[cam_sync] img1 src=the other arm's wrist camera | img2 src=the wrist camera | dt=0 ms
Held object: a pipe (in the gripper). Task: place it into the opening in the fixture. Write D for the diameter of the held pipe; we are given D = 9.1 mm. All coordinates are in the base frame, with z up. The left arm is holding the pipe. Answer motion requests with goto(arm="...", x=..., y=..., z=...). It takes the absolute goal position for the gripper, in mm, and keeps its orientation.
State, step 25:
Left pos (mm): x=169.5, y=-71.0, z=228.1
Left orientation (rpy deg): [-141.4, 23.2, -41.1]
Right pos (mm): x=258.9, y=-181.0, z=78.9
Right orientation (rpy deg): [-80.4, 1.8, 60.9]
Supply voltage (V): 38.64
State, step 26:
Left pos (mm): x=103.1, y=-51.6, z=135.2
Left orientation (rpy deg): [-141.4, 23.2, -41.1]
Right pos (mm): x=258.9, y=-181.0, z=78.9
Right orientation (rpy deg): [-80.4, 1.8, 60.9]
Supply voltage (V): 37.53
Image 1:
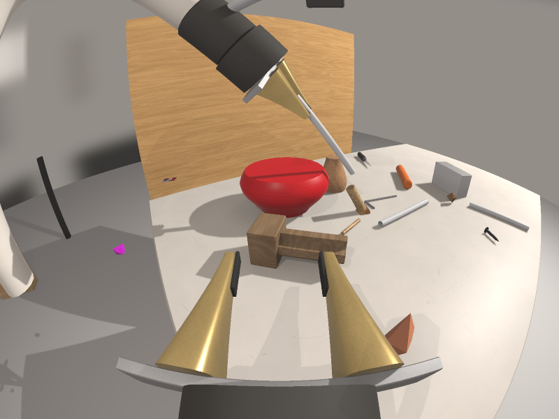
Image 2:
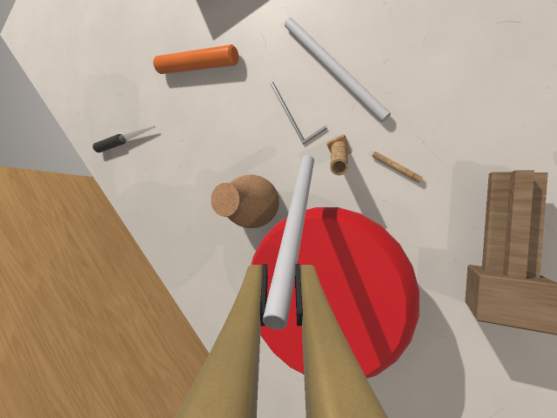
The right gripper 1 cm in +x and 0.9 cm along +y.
goto(arm="right", x=268.9, y=-172.0, z=78.9)
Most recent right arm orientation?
[-80.4, 1.8, 60.9]
